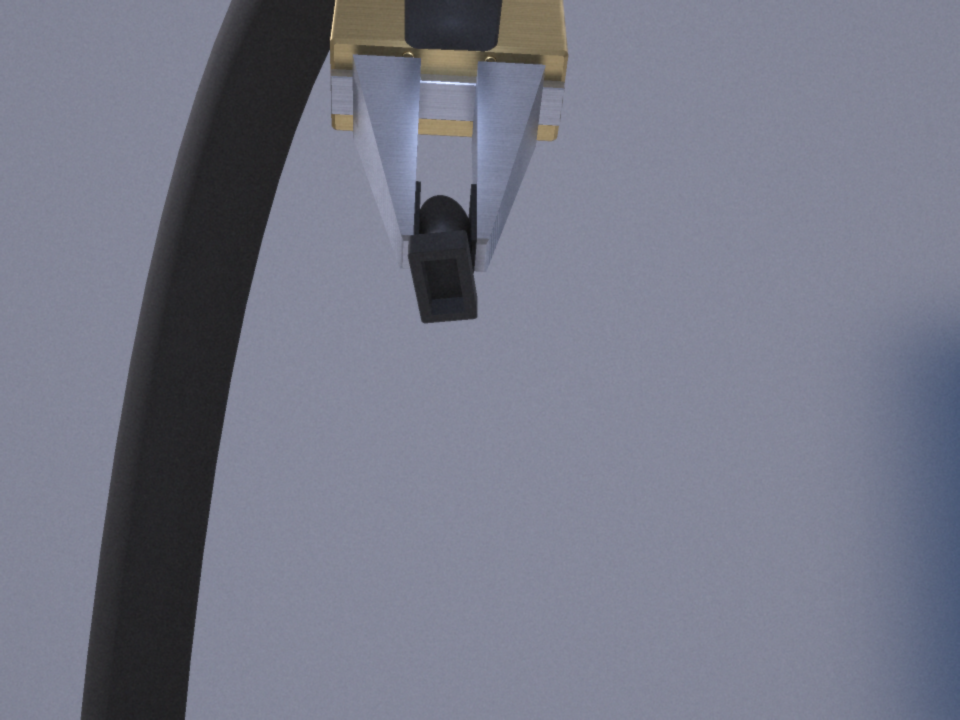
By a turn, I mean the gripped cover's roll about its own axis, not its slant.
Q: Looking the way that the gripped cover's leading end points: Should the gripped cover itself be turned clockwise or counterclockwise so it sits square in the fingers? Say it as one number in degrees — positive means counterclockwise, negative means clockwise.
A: +10.6
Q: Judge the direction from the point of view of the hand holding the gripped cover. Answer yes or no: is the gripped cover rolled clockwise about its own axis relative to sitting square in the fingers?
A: yes
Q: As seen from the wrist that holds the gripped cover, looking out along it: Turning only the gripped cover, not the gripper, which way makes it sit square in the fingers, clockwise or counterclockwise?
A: counterclockwise
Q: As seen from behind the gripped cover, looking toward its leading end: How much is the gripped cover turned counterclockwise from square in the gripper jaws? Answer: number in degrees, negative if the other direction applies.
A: -10.6
